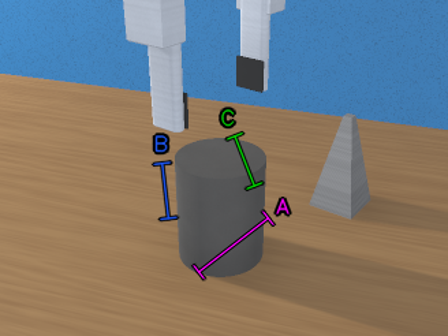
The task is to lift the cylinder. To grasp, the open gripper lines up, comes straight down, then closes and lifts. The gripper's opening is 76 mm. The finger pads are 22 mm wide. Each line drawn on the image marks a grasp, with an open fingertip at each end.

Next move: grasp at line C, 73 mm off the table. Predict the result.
It's held firmly, and lifts cleanly.
